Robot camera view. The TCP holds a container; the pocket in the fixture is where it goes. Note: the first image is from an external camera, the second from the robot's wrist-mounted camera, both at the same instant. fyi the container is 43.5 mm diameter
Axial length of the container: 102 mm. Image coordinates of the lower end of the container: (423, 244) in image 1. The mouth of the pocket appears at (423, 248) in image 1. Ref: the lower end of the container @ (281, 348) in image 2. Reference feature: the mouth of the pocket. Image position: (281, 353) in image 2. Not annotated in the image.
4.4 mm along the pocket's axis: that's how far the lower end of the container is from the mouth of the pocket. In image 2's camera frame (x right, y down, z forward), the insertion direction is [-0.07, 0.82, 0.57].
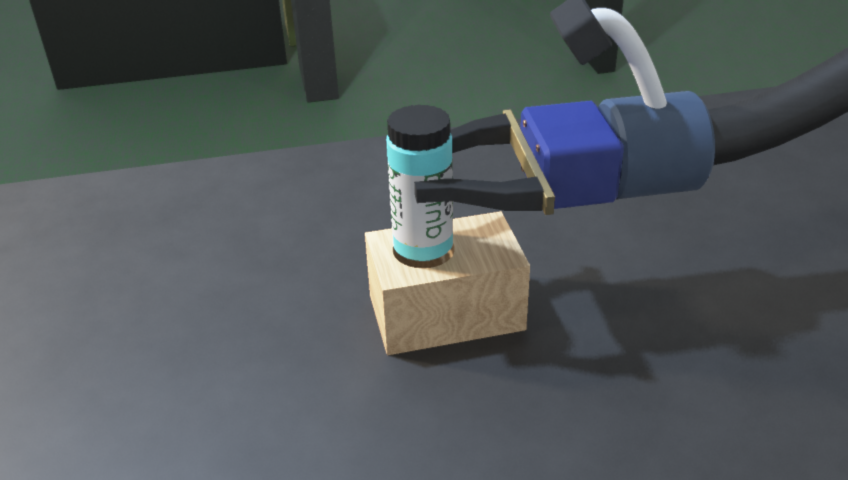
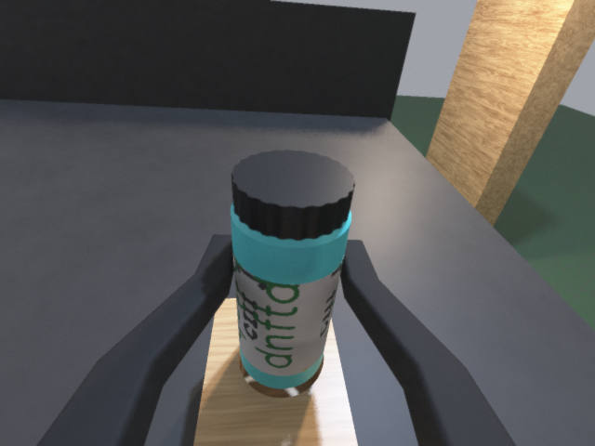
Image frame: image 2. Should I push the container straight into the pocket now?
Yes. It's lined up and straight, so guide it straight in.
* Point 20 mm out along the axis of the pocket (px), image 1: (422, 226)
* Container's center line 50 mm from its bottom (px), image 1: (421, 186)
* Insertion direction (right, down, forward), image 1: [0.02, 0.80, 0.60]
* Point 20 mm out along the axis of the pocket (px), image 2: (283, 330)
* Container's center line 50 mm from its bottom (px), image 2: (286, 282)
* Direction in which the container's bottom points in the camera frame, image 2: [-0.07, 0.82, 0.57]
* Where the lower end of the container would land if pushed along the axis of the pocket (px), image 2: (281, 352)
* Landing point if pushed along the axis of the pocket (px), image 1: (423, 248)
